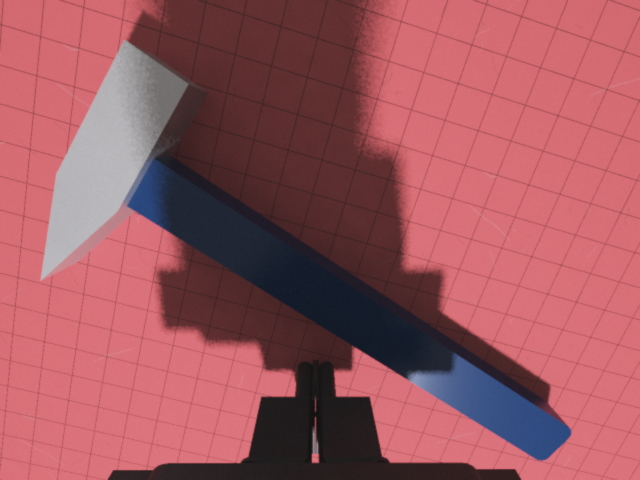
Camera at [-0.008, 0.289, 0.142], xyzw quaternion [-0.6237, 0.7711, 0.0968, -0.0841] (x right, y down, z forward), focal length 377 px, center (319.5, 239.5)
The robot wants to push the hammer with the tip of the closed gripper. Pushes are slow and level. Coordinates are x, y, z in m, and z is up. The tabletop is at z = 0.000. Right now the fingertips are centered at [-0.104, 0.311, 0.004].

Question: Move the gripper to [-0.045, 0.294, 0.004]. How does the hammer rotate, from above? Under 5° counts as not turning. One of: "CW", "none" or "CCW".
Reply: CCW

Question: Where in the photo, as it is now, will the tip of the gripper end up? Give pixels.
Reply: [325, 243]

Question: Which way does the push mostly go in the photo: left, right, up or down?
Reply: up

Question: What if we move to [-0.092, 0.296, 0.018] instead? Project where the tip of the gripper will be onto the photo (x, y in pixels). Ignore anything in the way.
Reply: [347, 371]
